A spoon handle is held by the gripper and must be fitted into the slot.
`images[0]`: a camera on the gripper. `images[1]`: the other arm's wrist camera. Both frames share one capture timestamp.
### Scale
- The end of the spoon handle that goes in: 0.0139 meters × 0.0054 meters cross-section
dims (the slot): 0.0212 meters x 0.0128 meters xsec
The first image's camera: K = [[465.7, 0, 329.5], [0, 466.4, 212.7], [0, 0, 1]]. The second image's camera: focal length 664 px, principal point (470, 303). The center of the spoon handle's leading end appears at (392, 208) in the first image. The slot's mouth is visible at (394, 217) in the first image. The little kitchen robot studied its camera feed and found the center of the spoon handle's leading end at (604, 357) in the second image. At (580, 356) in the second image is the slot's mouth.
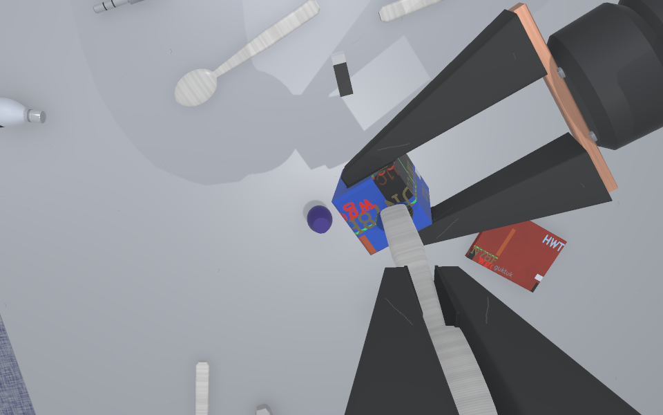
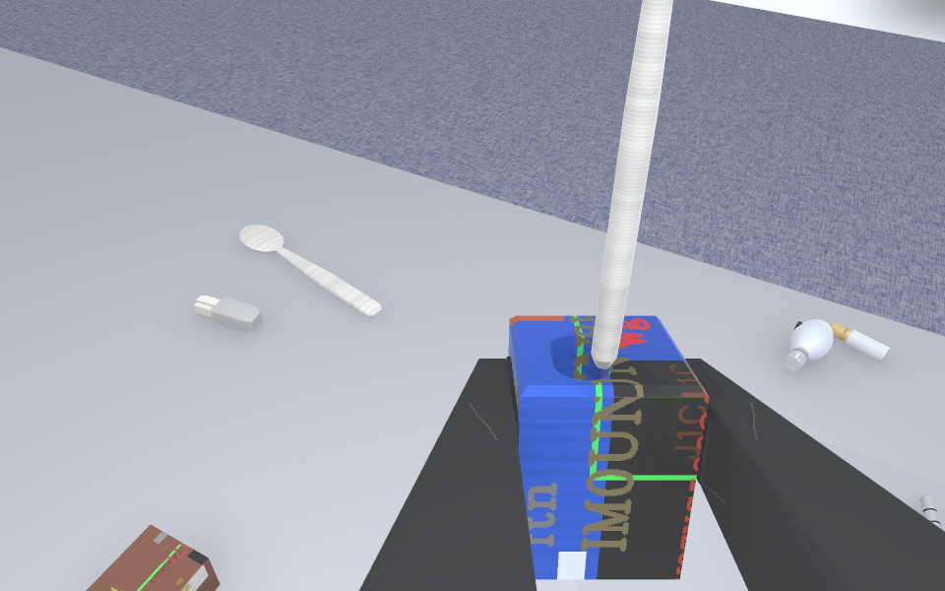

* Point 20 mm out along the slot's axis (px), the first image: (392, 235)
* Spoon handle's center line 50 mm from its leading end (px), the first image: (406, 248)
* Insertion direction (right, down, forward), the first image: [0.15, -0.44, 0.89]
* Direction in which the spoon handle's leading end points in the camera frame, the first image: [0.01, -0.34, 0.94]
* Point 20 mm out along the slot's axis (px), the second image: (586, 271)
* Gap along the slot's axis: 0.9 mm
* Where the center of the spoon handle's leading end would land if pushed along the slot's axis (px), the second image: (603, 361)
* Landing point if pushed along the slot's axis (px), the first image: (392, 208)

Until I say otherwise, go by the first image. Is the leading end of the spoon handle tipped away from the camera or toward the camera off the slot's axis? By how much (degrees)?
Away, 6°

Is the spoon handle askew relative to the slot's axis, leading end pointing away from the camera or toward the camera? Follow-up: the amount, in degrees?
Away, 6°

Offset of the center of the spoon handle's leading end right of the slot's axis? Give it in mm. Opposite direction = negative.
-1.1

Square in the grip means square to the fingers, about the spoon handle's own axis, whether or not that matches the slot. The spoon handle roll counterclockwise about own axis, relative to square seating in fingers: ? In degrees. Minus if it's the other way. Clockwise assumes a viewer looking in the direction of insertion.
17

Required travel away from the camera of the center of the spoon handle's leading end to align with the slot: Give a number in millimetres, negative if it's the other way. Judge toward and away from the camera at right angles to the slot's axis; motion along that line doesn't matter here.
5.2

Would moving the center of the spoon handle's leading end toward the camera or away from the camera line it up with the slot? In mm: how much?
Away, 5.2 mm

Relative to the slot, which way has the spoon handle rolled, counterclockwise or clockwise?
Clockwise
